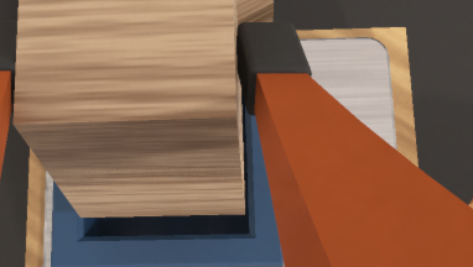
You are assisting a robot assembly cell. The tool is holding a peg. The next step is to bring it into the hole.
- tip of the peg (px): (161, 136)
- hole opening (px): (164, 153)
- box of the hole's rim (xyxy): [82, 74, 249, 235]
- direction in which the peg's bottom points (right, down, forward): [0.10, 0.36, 0.93]
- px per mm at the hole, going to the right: 5.7
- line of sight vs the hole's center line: 16°
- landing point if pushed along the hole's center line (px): (164, 146)
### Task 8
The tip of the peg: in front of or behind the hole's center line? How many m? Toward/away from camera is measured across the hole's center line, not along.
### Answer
0.001 m behind
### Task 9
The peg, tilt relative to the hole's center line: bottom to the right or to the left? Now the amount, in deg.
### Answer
1° right
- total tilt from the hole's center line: 1°
